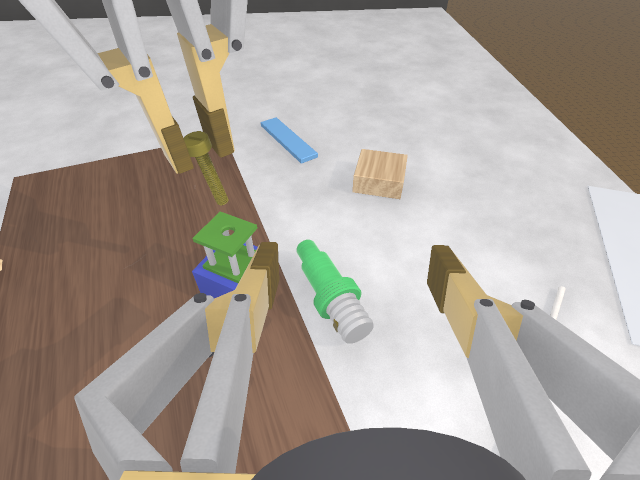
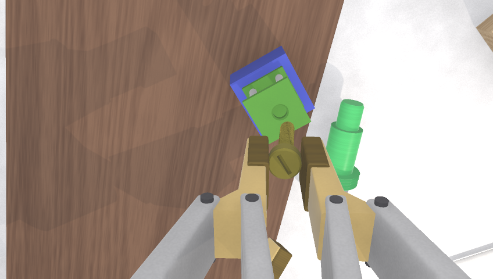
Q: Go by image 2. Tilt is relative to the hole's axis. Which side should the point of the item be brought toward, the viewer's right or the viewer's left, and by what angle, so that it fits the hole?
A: The viewer's left, 7°

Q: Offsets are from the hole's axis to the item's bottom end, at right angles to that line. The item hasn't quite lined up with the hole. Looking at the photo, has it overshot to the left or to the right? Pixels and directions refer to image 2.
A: It has overshot to the right.

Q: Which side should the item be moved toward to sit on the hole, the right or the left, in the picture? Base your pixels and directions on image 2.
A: left

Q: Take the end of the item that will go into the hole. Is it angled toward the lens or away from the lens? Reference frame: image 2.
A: Away from the lens

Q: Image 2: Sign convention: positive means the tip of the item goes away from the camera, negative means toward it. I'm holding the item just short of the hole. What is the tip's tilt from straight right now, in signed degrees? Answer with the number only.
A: 3

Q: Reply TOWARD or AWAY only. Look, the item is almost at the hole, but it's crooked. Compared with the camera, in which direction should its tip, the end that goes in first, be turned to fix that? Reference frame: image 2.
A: TOWARD
